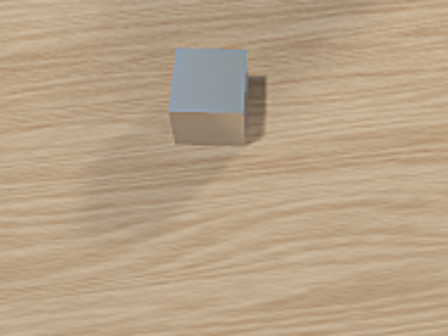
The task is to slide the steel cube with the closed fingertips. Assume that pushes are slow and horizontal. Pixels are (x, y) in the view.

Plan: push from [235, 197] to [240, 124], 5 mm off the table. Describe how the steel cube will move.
It slides, and turns counterclockwise by about 15° (seen from above).

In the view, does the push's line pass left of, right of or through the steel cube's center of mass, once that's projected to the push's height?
Right of it
